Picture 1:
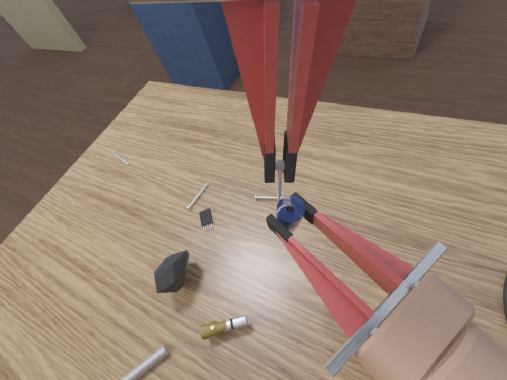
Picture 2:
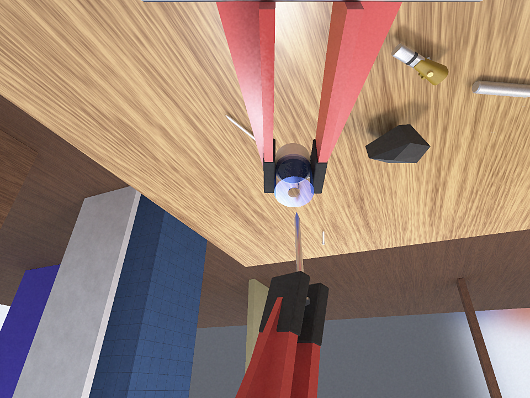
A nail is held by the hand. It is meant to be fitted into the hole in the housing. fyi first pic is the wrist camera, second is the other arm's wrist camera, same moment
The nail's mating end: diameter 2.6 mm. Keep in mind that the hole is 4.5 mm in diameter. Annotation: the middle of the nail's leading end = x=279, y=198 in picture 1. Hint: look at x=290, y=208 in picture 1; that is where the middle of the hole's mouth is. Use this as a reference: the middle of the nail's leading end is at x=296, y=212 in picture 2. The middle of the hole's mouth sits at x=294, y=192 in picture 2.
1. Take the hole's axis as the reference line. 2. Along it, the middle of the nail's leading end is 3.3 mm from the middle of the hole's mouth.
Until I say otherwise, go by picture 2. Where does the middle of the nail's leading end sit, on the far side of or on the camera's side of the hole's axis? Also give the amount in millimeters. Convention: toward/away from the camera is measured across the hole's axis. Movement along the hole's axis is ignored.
Far side, 9.0 mm
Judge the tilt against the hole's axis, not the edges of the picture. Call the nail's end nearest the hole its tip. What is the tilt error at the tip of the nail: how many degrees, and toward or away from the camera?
3° toward the camera
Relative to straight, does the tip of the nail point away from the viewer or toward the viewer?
toward
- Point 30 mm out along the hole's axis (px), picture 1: x=295, y=191
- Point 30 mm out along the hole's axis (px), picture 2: x=296, y=244
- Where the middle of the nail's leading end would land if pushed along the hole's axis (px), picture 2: x=296, y=207
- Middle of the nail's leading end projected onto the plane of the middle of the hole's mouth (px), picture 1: x=279, y=200
